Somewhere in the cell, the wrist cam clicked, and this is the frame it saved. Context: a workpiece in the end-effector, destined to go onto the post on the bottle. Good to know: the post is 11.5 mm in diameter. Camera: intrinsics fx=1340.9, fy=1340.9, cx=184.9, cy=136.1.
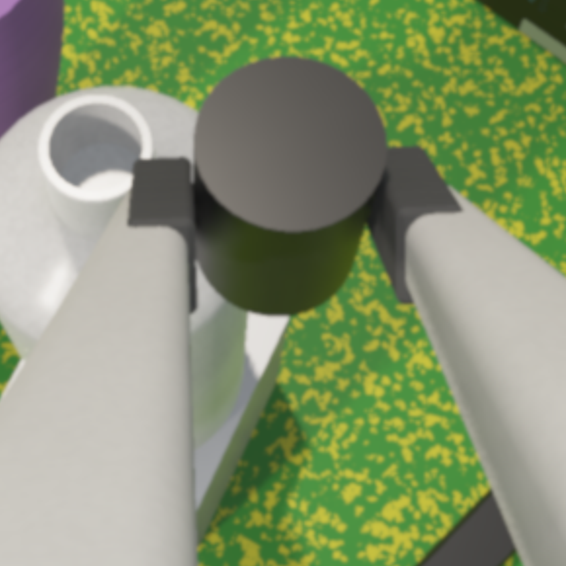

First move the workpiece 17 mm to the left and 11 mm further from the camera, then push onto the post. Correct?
Not yet. Swing the workpiece's back end 3 deg nearer to the camera, pivoting on its bottom. Then make that move, and slide it straight on.
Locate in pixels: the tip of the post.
(95, 146)
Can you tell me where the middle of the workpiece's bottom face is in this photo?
(275, 239)
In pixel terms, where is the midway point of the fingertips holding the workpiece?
(279, 193)
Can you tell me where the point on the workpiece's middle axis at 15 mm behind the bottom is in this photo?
(284, 175)
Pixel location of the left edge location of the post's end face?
(37, 150)
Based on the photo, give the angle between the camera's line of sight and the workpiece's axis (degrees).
21
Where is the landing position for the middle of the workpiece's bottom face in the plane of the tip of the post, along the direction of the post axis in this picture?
(274, 241)
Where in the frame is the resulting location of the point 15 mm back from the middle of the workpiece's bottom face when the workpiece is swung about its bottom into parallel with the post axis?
(282, 184)
